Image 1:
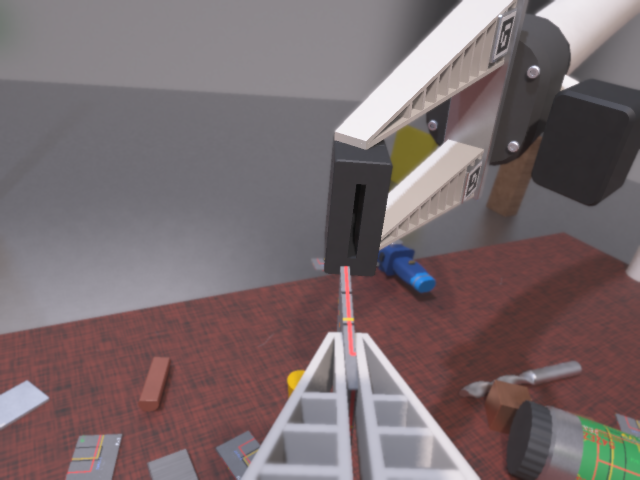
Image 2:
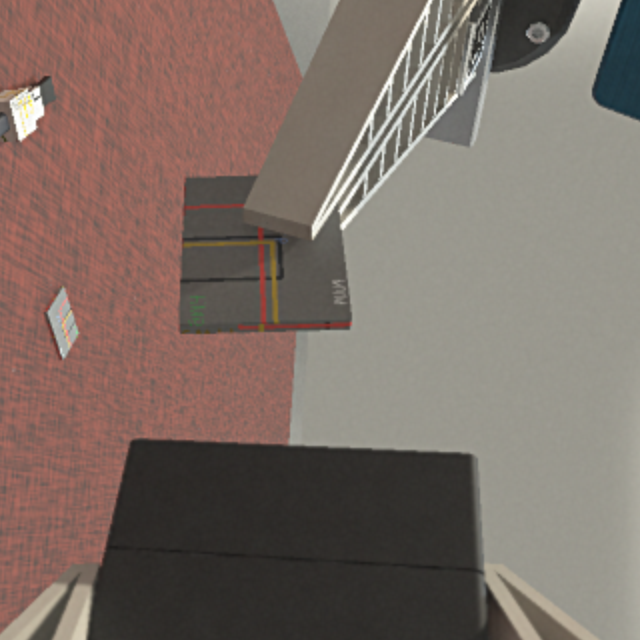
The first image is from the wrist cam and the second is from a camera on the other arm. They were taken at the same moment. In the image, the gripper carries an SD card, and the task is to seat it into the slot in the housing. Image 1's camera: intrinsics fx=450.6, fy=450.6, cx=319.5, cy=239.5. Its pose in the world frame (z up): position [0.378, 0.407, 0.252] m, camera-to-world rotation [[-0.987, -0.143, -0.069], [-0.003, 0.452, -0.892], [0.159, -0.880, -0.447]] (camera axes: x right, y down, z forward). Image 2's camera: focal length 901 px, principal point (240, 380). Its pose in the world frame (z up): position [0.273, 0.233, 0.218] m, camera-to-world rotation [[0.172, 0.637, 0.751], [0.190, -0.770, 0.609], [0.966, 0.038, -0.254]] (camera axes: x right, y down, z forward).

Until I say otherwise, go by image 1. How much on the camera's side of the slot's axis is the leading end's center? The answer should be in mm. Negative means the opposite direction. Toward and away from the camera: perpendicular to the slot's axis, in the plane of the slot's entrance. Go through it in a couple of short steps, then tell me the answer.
Image 1: leading end at (342, 302), slot at (356, 223)
Image 2: leading end at (265, 328), slot at (301, 483)
Let g be the gap along the axis, d the offset away from image 1's camera, and s the offset to the right in image 1
s ≈ -5.2 mm
In image 1 it looks 19.0 mm out along the axis: 0.49 g + 0.87 d + 0.04 s = 19.0
In image 2 it looks 20.9 mm out along the axis: 0.84 g + 0.05 d + 0.54 s = 20.9
Solving: g = 27.8 mm, d = 6.4 mm
So: -6.4
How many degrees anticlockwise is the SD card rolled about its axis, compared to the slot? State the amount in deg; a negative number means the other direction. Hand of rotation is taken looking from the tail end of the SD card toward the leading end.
3
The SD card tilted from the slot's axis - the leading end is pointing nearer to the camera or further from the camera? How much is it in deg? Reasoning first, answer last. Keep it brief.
Leading end at (342, 302)
30 mm back along its center line: (348, 415)
If it were straight, that would be at (346, 403)
The difference has a component of 13.2 px further from the camera
At about 3.45 px/mm, that's 13.2 / 3.45 = 3.8 mm
Its tail end leans asin(3.8 / 30) = 7° that way, so its leading end points nearer to the camera
So: 7 deg nearer
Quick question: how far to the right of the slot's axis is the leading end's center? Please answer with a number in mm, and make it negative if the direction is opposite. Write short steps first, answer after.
Leading end at (342, 302), slot at (356, 223)
Gap along the axis ≈ 27.8 mm
Pushed straight in, it lands at (340, 243)
Its miss has a component of 17.6 px to the left
Scale that way ≈ 3.4 px/mm
Offset = 17.6 / 3.4 = 5.2 mm
So: -5.2
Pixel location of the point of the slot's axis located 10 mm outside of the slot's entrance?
(358, 240)
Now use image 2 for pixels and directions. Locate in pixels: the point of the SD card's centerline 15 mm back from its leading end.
(262, 252)
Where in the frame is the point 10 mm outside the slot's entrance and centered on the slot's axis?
(307, 414)
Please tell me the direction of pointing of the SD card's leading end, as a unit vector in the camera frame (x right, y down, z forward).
[0.01, 0.78, -0.62]
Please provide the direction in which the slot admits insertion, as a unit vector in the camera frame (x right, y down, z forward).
[-0.12, 0.77, -0.63]
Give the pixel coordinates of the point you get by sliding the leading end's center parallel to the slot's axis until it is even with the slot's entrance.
(242, 499)
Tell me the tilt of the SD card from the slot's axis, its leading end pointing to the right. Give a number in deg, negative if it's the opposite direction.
7
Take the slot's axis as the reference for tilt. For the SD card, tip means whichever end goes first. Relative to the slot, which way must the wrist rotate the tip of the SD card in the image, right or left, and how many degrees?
Left, 7 degrees
